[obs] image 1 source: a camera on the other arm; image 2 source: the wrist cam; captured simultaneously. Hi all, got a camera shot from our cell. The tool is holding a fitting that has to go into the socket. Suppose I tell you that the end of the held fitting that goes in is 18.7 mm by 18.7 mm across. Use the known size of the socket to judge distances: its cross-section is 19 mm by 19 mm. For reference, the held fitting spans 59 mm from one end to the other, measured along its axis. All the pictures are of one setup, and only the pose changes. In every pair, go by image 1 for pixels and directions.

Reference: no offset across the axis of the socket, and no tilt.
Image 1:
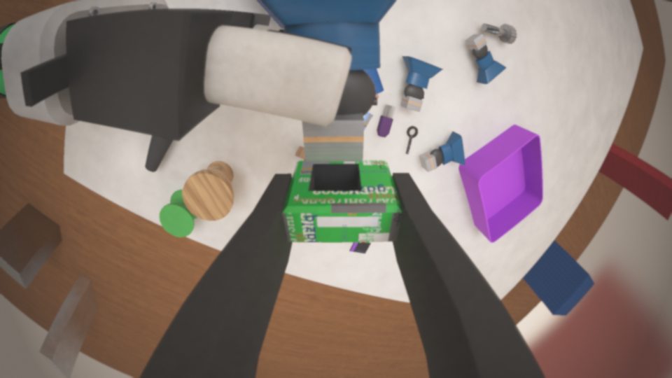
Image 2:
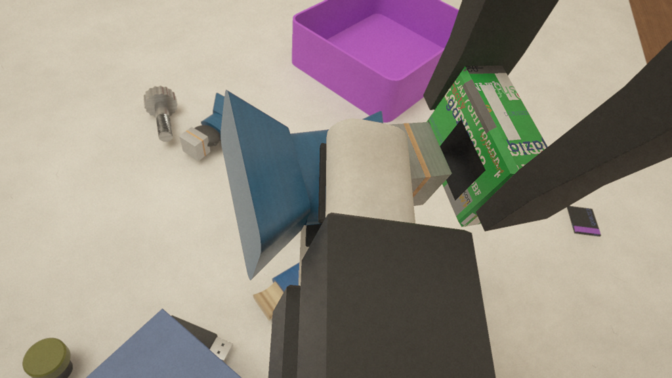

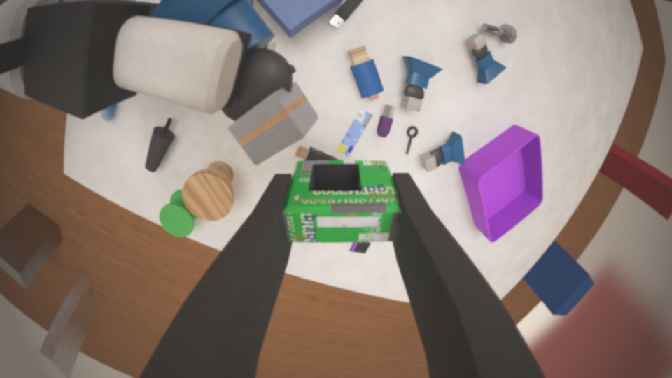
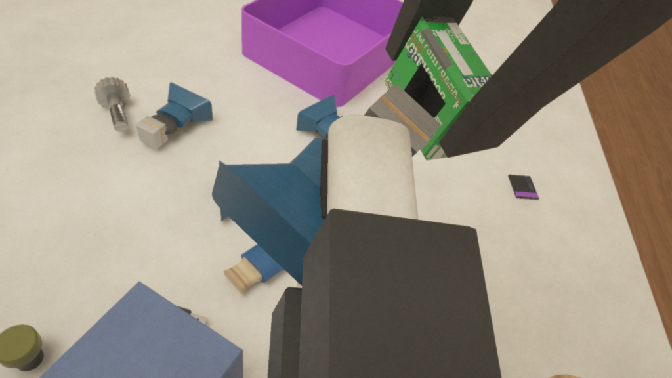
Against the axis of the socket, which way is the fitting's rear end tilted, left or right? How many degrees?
Left, 29 deg

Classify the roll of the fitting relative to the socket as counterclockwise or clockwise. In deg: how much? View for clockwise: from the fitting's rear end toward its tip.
Clockwise, 7 deg

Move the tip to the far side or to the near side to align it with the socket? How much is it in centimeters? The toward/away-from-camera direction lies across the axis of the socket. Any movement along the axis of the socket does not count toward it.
Far side, 0.8 cm

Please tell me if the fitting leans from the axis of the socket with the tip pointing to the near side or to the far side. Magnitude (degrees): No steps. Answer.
Near side, 12 deg

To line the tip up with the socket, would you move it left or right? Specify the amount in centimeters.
Right, 1.5 cm
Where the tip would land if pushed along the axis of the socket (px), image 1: (295, 191)

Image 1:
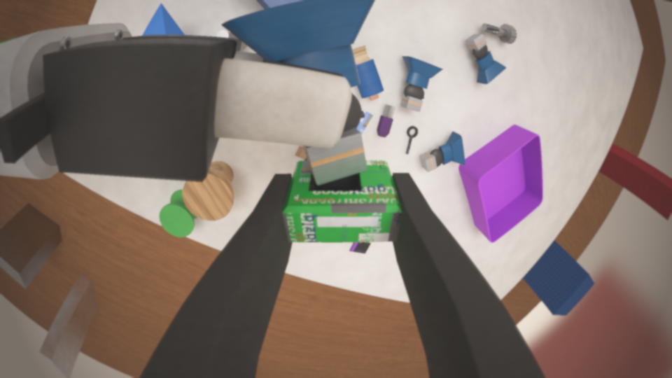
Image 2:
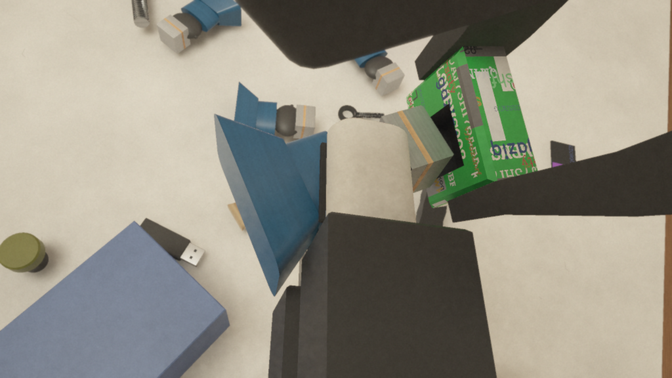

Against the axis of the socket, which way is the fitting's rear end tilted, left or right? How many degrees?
Left, 10 deg

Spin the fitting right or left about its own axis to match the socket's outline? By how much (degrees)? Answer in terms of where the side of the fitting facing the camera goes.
Left, 16 deg

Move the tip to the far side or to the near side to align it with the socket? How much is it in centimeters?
Near side, 0.2 cm

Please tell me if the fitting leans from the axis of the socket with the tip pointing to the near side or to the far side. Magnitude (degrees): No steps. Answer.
Near side, 4 deg

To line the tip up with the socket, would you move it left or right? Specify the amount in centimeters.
0.0 cm
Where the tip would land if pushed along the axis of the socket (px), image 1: (336, 173)

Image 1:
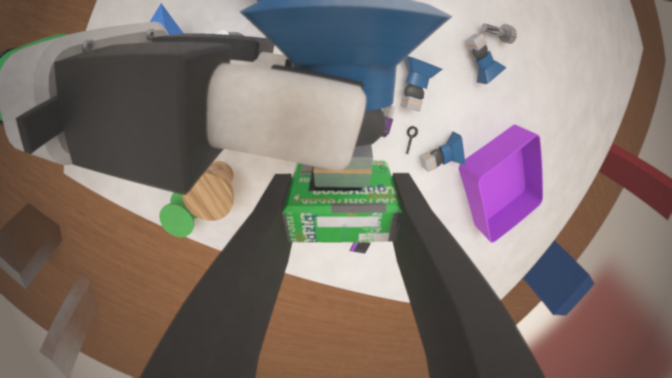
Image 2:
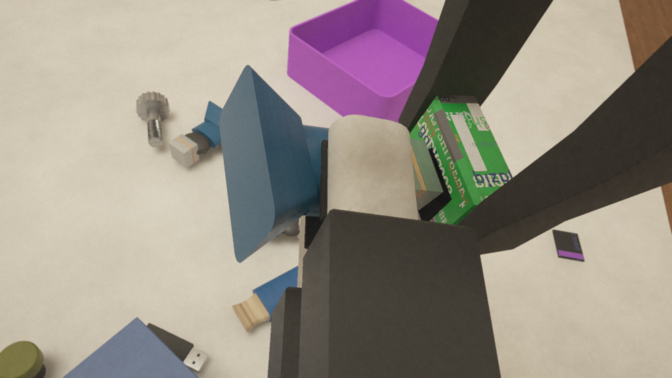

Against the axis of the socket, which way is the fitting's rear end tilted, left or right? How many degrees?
Right, 1 deg

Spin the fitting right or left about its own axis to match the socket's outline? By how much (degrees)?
0 deg

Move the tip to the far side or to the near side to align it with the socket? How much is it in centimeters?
0.0 cm

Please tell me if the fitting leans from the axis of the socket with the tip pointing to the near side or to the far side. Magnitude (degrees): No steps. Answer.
Far side, 13 deg

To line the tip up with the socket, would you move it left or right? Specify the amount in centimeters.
Left, 0.3 cm
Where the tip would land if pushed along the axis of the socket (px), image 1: (342, 176)
